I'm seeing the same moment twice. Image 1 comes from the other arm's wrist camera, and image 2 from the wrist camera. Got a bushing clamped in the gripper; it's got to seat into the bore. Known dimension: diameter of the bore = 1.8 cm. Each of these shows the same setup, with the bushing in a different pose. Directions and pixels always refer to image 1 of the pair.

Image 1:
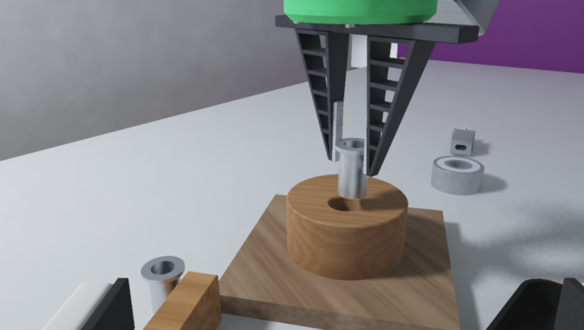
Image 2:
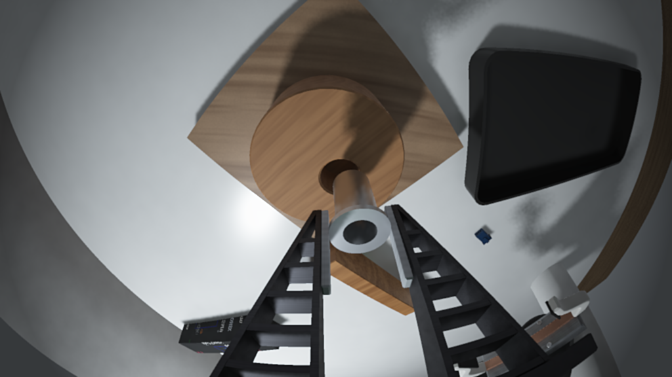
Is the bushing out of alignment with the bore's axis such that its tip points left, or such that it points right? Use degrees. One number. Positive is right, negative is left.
-1
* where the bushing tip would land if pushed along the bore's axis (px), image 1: (351, 205)

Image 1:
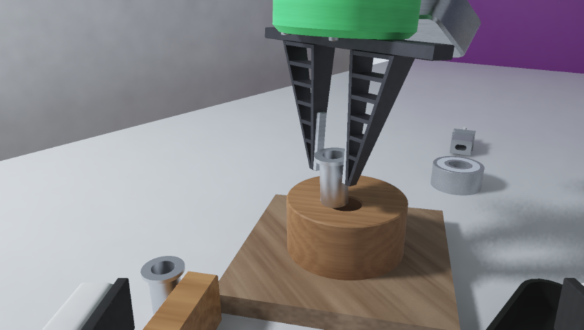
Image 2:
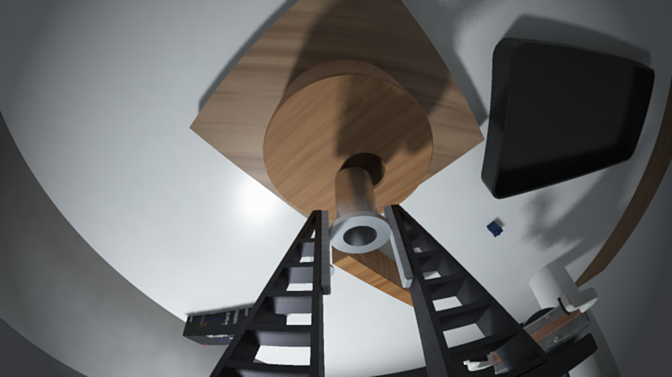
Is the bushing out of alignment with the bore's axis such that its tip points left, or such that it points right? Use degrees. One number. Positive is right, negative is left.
3
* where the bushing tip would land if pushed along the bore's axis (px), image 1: (334, 202)

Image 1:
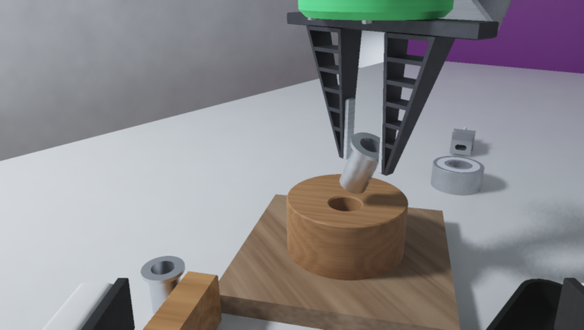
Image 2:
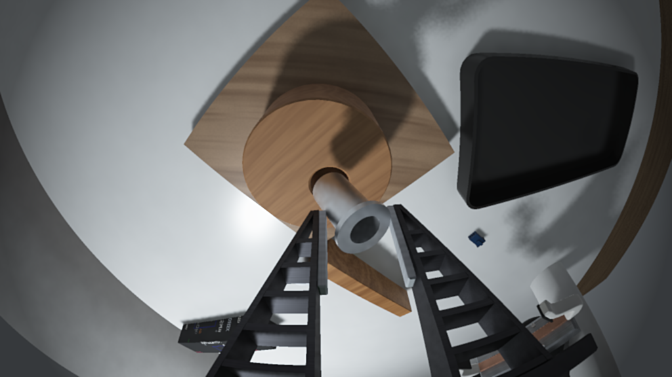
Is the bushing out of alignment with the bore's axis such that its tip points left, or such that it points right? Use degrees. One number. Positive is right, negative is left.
-17
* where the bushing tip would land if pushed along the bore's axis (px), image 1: (352, 200)

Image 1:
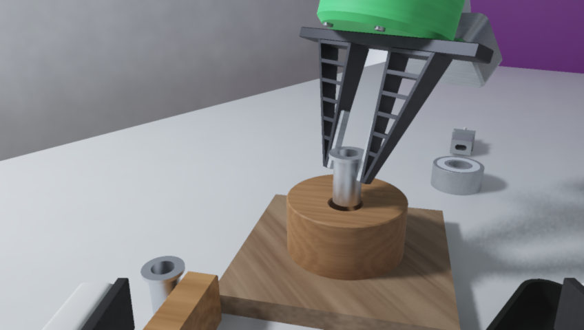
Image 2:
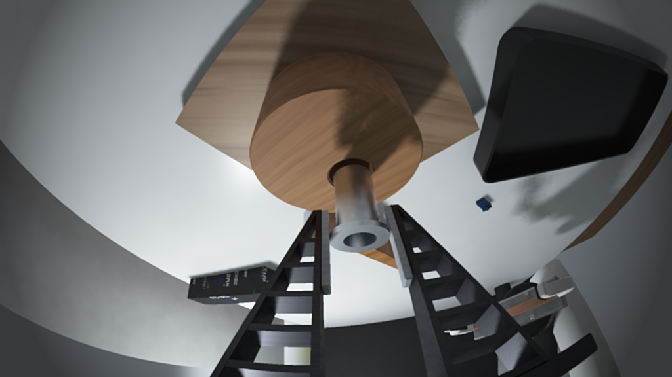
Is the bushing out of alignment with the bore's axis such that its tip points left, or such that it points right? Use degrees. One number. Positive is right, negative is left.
0
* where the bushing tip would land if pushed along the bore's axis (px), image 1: (346, 203)

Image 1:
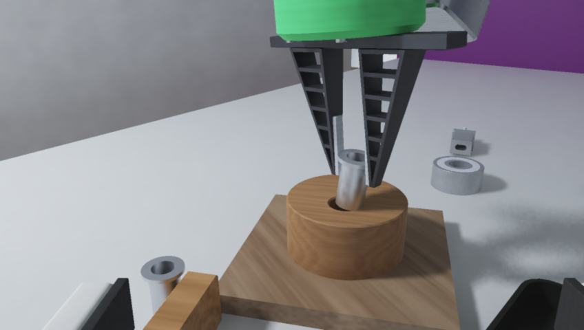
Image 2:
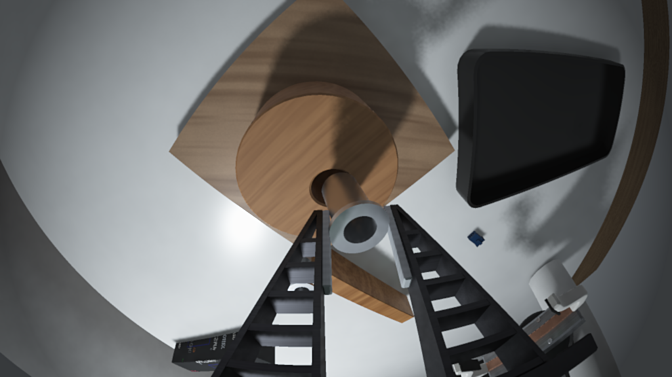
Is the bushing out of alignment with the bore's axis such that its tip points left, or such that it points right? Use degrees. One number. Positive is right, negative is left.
-6
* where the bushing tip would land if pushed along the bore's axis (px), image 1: (349, 205)

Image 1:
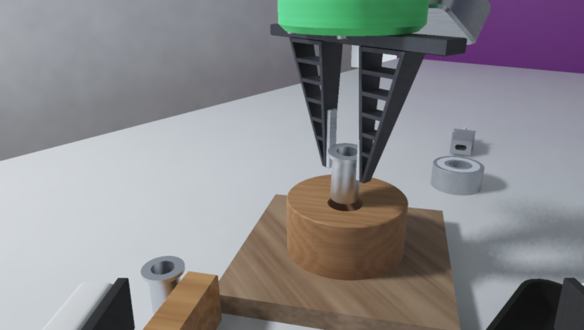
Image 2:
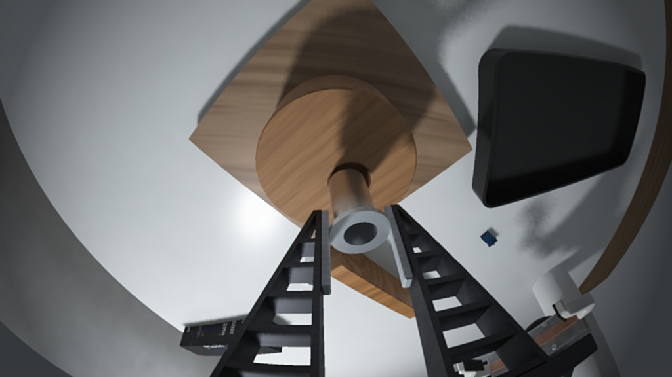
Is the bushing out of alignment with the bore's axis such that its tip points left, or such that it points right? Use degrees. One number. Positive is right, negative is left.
-2
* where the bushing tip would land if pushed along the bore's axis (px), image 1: (344, 201)
